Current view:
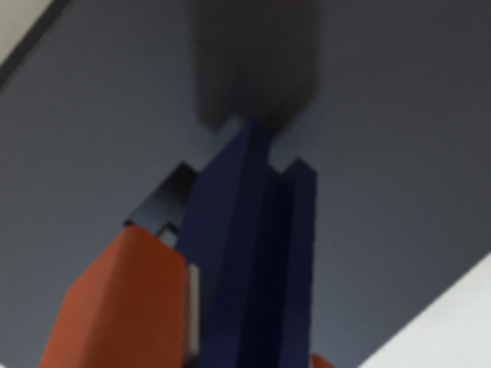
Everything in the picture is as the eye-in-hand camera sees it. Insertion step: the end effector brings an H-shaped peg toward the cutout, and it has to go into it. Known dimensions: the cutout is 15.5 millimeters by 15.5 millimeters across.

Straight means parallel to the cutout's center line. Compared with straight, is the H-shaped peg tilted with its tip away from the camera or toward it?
It's tilted with its tip away from the camera.
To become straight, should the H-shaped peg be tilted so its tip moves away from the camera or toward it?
It should be tilted so its tip moves toward the camera.
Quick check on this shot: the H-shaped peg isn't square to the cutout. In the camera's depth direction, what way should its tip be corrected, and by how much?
Toward the camera, 5.3°
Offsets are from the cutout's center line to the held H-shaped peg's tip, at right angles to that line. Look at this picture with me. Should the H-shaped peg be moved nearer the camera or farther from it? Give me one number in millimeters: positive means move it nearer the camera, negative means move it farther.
-11 mm
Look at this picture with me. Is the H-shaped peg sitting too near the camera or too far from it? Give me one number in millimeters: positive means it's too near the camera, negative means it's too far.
+11 mm
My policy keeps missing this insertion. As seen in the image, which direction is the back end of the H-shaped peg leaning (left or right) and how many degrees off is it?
Left, 5.9 degrees
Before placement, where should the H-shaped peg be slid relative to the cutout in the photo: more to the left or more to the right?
It should be slid more to the left.
